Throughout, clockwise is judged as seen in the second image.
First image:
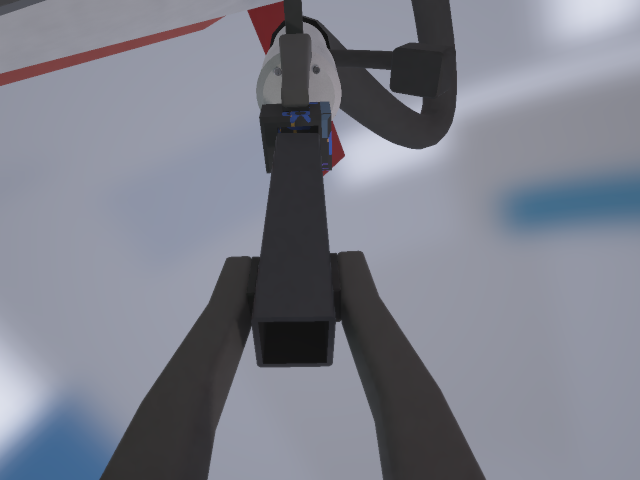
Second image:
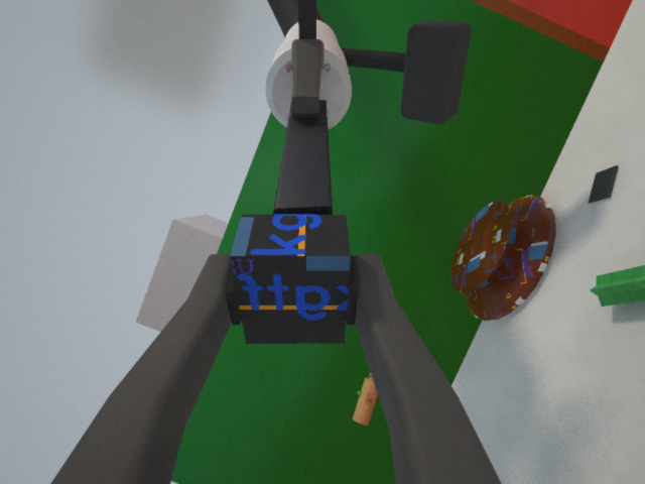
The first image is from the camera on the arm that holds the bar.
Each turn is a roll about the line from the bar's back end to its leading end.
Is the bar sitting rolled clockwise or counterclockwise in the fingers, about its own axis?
counterclockwise
